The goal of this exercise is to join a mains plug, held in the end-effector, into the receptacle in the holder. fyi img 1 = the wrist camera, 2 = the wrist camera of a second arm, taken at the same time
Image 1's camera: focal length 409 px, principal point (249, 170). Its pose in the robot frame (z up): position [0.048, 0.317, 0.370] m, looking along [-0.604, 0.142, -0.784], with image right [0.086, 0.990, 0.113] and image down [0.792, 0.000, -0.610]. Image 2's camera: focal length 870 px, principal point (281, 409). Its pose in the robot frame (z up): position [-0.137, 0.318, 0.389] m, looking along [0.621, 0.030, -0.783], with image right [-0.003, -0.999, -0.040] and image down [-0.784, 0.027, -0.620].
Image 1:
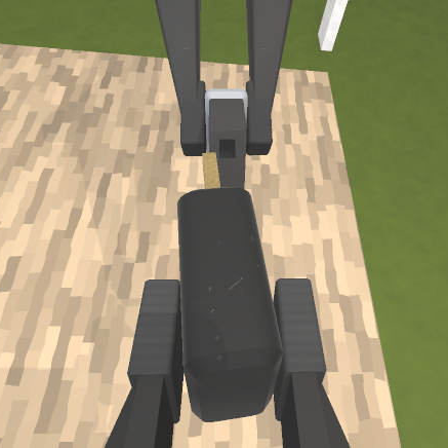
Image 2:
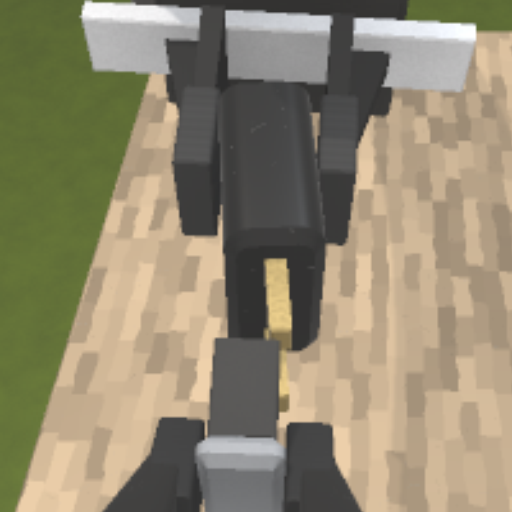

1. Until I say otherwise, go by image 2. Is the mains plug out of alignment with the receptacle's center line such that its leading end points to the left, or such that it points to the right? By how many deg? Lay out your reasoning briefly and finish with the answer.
Leading end at (280, 375)
50 mm back along its center line: (266, 187)
If it were straight, that would be at (287, 174)
The difference has a component of 20.4 px to the left
At about 4.56 px/mm, that's 20.4 / 4.56 = 4.5 mm
Its back end leans asin(4.5 / 50) = 5° that way, so its leading end points to the right
Answer: 5° right
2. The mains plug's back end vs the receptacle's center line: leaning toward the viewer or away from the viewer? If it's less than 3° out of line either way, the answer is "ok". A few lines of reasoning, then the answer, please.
Leading end at (280, 375)
50 mm back along its center line: (266, 187)
If it were straight, that would be at (287, 174)
The difference has a component of 12.8 px away from the viewer
At about 3.12 px/mm, that's 12.8 / 3.12 = 4.1 mm
Its back end leans asin(4.1 / 50) = 5° that way, so its leading end points toward the viewer
Answer: away
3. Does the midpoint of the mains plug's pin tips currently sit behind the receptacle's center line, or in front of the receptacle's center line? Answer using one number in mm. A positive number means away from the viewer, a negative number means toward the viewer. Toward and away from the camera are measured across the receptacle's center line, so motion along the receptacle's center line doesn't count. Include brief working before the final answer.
Image 2: leading end at (280, 375), receptacle at (249, 388)
Image 1: leading end at (209, 184), receptacle at (227, 175)
Let g be the gap along the axis, d the offset away from image 2's camera, and s the offset to the right in image 2
s ≈ 5.7 mm
In image 2 it looks 2.8 mm out along the axis: 0.88 g - 0.47 d + 0.01 s = 2.8
In image 1 it looks 2.5 mm out along the axis: 0.66 g + 0.75 d = 2.5
Solving: g = 3.3 mm, d = 0.4 mm
Answer: 0.4
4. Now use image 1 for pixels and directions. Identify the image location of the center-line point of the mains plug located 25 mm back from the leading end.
(217, 249)
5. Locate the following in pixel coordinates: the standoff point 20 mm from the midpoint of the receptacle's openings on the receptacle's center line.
(229, 221)
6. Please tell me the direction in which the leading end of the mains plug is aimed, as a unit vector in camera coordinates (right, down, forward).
[-0.15, -0.71, 0.69]
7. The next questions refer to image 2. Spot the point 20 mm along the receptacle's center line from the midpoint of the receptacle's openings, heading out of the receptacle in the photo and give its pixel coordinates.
(254, 299)
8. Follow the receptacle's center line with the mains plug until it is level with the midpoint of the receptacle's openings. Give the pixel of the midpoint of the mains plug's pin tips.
(279, 390)
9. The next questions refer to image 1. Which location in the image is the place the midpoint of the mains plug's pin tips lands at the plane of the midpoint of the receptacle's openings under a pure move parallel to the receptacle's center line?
(210, 177)
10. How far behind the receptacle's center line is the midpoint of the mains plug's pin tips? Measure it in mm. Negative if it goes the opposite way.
0.6
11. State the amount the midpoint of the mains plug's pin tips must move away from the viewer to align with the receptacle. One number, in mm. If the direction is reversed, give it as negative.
-0.6
